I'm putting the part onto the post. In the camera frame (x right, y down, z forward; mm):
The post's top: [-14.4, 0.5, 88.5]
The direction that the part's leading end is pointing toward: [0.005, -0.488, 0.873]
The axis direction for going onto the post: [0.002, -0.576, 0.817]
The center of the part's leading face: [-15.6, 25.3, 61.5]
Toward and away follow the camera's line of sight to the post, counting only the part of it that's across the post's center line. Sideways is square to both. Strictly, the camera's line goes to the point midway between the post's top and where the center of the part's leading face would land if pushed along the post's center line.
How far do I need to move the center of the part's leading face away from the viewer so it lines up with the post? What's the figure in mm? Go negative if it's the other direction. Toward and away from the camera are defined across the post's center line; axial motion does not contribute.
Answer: -5
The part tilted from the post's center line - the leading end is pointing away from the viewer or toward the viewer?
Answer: away
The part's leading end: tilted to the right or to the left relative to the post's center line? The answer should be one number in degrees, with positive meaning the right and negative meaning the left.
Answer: 1.8
